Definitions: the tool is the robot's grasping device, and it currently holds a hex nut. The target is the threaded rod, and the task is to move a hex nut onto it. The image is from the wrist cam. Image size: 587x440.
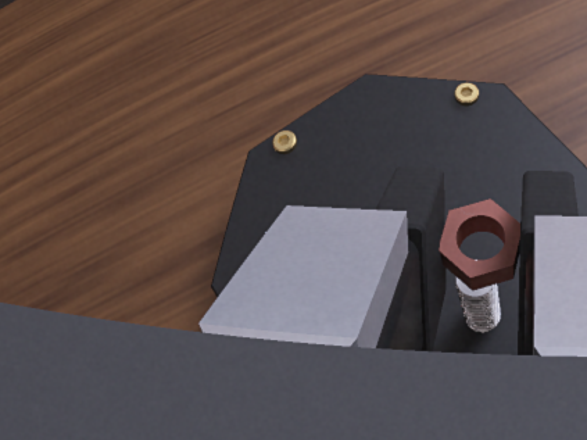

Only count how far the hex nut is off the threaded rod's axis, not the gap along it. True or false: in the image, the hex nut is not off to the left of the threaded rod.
True

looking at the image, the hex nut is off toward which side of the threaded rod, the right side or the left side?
the right side

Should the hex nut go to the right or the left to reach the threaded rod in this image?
The left
